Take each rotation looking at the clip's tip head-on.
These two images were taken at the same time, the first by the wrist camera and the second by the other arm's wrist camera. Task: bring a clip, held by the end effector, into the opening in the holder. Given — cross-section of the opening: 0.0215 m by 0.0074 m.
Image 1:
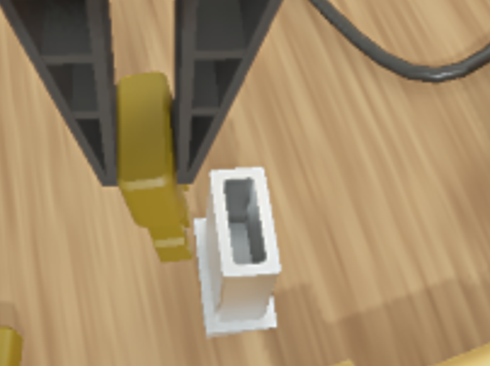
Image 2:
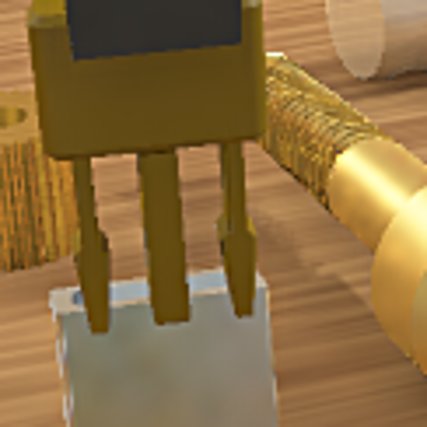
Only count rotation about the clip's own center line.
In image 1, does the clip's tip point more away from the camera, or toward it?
away
